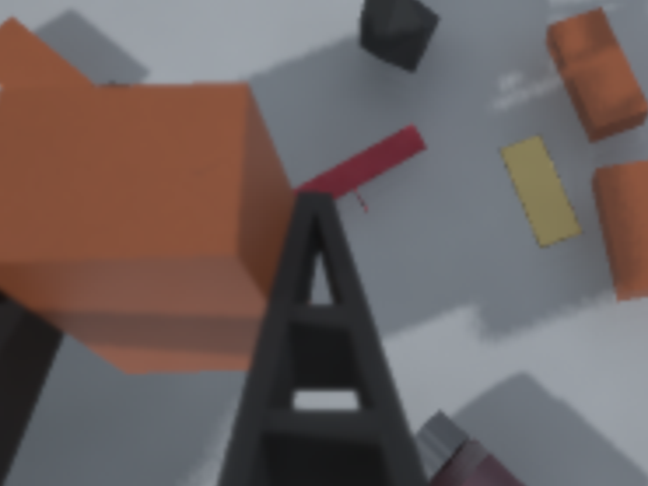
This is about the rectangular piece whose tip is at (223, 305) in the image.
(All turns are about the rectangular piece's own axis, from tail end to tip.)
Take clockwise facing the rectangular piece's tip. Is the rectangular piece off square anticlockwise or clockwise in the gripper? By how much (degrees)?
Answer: clockwise, 1.9°
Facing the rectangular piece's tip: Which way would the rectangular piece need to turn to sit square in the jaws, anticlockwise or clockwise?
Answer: anticlockwise
